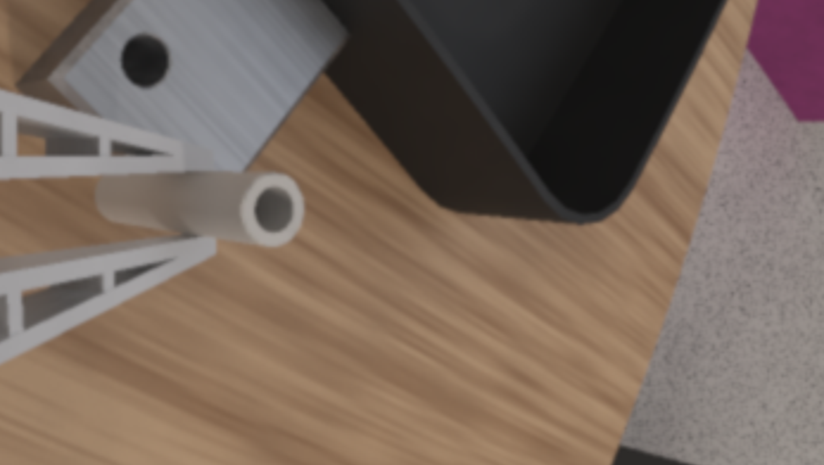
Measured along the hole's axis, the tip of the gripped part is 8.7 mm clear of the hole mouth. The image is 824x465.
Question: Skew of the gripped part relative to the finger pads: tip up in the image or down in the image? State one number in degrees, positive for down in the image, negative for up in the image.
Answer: -1
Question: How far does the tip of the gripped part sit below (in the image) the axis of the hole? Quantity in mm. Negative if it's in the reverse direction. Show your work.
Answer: Tip at (120, 195), hole at (146, 60)
Gap along the axis ≈ 8.7 mm
Pushed straight in, it lands at (102, 192)
Its miss has a component of 131.3 px down in the image
Scale that way ≈ 5.22 px/mm
Offset = 131.3 / 5.22 = 25.2 mm
So: 25.2
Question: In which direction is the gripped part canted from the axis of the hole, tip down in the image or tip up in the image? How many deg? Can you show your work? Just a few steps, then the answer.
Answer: Tip at (120, 195)
50 mm back along its center line: (266, 209)
If it were straight, that would be at (263, 217)
The difference has a component of 7.8 px up in the image
At about 7.46 px/mm, that's 7.8 / 7.46 = 1.0 mm
Its rear end leans asin(1.0 / 50) = 1° that way, so its tip points down in the image
So: 1° down
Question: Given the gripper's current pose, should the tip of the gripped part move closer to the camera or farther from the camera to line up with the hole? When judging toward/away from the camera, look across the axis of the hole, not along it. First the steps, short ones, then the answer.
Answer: Tip at (120, 195), hole at (146, 60)
Gap along the axis ≈ 8.7 mm
Pushed straight in, it lands at (102, 192)
Its miss has a component of 46.7 px closer to the camera
Scale that way ≈ 4.79 px/mm
Offset = 46.7 / 4.79 = 9.7 mm
So: farther
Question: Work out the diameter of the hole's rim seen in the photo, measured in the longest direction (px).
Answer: 52
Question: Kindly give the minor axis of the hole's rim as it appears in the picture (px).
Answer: 47
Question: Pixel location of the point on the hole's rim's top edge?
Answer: (146, 34)
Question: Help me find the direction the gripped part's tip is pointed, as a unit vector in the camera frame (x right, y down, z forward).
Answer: [-0.58, 0.01, 0.81]
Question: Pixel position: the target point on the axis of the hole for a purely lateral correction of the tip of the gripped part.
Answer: (165, 57)
